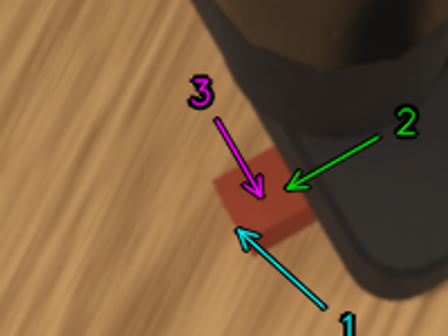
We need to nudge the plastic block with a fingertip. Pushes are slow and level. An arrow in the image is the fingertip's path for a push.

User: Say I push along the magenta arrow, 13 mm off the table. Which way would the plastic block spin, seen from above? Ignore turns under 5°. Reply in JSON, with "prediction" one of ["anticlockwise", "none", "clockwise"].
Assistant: {"prediction": "none"}

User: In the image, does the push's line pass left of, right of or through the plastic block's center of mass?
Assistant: Through it

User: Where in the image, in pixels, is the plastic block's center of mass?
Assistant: (265, 202)

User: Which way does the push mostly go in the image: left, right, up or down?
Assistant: down

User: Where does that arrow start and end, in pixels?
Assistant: From (216, 119) to (260, 196)
